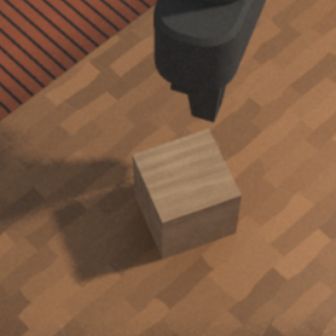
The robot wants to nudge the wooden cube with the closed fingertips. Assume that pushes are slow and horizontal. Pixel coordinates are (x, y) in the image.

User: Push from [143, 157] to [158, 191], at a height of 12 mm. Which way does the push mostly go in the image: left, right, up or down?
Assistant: down

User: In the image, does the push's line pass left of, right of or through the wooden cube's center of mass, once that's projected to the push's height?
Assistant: Left of it

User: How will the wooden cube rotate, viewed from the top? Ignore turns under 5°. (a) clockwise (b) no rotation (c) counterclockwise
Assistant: c
